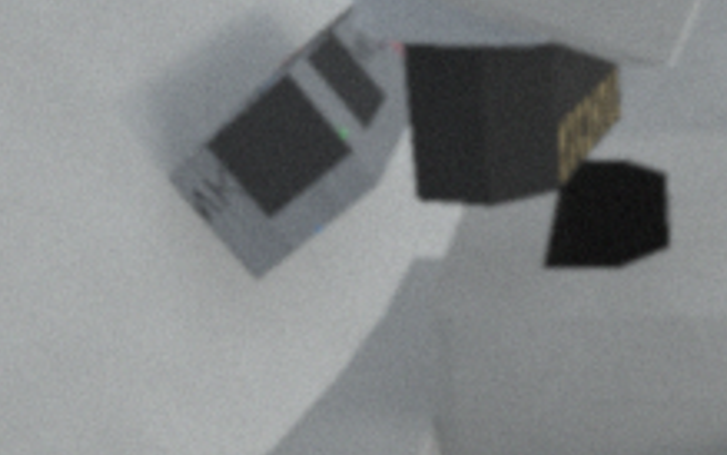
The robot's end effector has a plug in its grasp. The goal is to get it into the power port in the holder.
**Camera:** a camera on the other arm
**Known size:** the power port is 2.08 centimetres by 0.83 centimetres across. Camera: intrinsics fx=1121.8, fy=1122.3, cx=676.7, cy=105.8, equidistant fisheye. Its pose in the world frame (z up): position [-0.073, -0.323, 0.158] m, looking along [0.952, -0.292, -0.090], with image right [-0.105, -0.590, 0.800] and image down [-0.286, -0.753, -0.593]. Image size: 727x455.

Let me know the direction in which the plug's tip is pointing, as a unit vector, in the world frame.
[-0.01, -0.81, -0.58]
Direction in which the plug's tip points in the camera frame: [0.02, 0.96, 0.28]

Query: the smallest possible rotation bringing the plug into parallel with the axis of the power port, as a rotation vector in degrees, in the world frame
[1, 0, 0]
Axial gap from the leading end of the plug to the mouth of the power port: 7 mm

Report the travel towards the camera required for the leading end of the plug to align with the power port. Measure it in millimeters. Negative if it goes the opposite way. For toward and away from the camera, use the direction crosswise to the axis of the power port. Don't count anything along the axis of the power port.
-7

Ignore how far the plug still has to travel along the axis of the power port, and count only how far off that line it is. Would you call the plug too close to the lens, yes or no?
Yes

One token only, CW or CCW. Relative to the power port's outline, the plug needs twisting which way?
CCW

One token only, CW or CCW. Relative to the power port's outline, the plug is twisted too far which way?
CW
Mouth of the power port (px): [611, 207]

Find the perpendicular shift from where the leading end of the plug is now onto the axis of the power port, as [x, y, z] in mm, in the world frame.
[6.7, -3.0, 4.1]
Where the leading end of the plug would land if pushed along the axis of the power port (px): [539, 248]
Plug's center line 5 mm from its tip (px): [531, 75]

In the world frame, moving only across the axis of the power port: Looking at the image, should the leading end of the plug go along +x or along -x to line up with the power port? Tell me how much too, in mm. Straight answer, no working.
7 mm +x
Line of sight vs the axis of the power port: 68°
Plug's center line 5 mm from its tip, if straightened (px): [532, 75]
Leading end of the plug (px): [535, 151]
